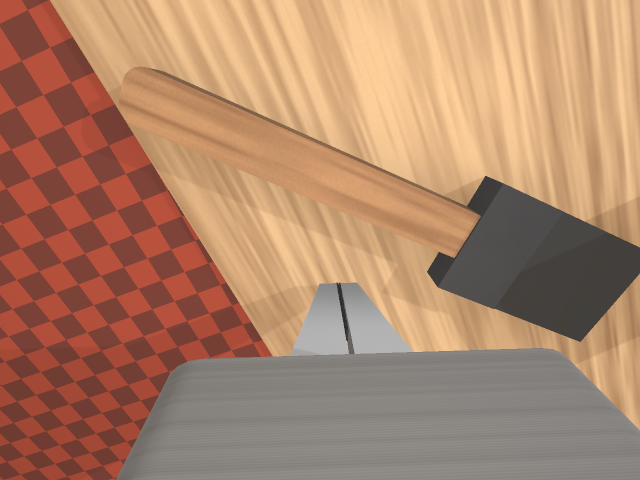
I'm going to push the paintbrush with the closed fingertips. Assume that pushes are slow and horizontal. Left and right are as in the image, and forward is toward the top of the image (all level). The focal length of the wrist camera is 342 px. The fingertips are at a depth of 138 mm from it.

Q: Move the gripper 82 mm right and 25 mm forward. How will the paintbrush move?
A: It slides, and turns counterclockwise by about 15° (seen from above).
